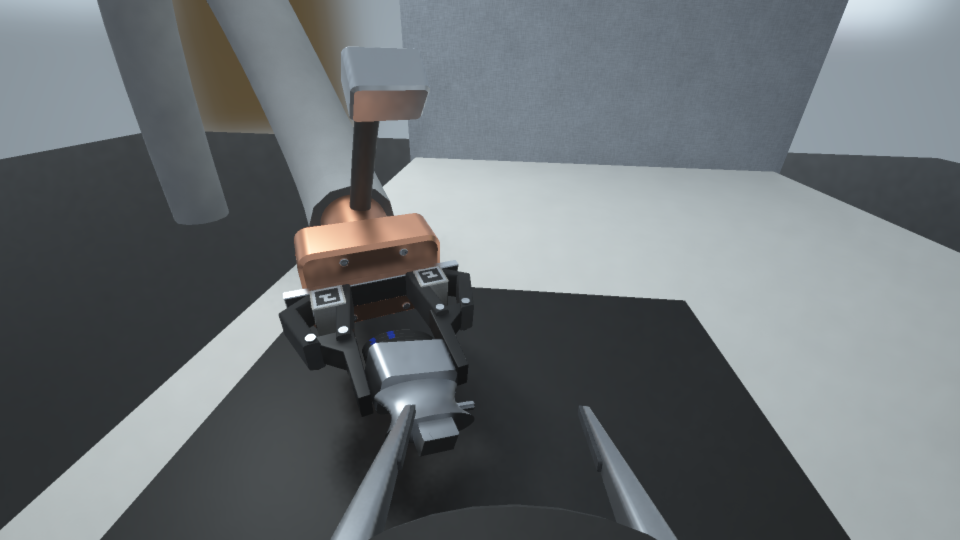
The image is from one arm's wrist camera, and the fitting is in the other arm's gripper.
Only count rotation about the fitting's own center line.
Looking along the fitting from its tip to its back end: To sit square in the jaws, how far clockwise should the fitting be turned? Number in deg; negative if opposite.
-15.0
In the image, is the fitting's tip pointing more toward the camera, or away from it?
Toward
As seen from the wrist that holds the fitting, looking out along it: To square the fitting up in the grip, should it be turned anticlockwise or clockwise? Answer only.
Clockwise
